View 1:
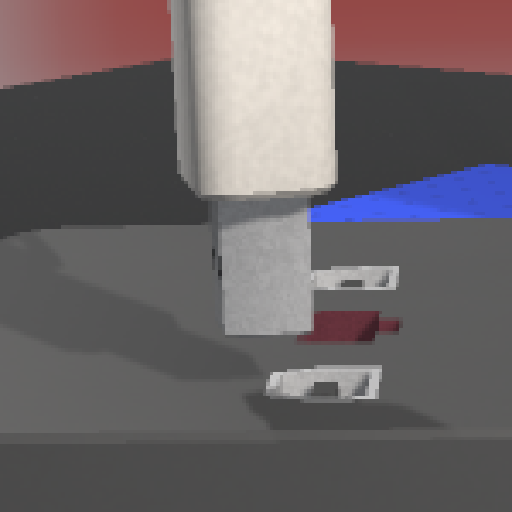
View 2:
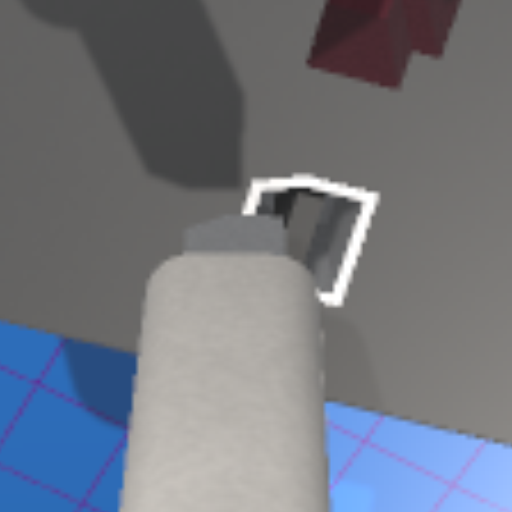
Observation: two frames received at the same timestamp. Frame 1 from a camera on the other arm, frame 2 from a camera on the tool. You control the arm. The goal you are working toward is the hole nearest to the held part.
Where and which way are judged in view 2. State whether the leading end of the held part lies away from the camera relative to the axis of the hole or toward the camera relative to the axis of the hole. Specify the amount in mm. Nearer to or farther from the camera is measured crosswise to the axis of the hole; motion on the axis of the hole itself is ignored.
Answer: 0.7 mm toward
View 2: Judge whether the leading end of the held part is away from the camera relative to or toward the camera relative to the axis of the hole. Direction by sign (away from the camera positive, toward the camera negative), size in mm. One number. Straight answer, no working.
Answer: -0.7
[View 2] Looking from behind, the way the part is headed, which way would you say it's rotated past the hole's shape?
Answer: Counterclockwise.
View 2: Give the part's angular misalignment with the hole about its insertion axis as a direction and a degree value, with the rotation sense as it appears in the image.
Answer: anticlockwise 15 deg
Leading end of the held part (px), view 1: (262, 326)
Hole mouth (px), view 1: (323, 383)
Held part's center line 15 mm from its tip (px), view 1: (254, 146)
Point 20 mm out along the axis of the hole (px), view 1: (315, 147)
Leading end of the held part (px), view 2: (234, 261)
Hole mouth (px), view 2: (299, 236)
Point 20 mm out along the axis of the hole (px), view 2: (304, 374)
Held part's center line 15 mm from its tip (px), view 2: (231, 368)
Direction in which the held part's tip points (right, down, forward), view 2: [0.01, -0.41, 0.91]
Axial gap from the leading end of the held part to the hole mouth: 5.3 mm
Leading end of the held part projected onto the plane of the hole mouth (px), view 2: (235, 228)
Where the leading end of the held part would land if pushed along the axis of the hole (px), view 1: (265, 387)
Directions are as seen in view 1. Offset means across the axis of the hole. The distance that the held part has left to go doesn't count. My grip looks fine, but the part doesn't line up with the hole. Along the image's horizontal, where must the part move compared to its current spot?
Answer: To the right of it.
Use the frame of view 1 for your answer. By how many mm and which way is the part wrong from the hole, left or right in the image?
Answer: 5.0 mm left
